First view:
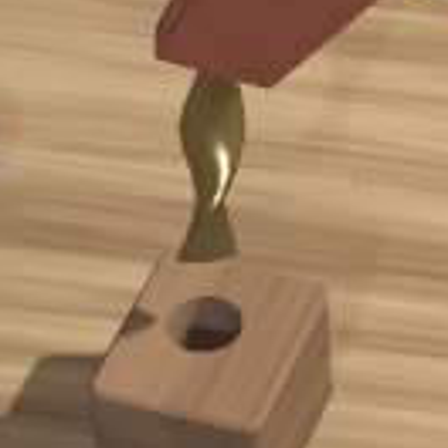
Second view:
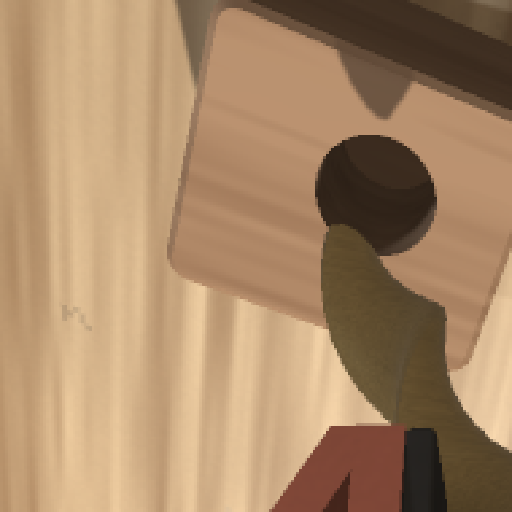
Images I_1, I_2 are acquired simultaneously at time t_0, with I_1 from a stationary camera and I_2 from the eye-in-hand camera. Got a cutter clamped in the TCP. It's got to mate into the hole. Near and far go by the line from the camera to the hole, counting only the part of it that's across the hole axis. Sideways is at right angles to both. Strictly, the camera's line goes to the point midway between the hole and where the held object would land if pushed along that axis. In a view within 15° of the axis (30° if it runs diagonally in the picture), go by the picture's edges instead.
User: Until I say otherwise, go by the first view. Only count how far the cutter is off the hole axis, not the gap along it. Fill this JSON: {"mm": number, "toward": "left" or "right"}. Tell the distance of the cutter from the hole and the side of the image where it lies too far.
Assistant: {"mm": 1, "toward": "right"}

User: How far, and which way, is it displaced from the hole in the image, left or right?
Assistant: 1 mm right

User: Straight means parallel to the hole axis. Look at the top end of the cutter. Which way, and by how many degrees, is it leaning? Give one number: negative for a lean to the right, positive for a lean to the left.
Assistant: -6°

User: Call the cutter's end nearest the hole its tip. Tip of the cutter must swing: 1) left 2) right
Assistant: 2

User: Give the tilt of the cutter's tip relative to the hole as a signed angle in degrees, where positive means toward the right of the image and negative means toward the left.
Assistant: -6°

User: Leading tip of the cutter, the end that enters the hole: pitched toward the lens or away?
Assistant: Toward the lens
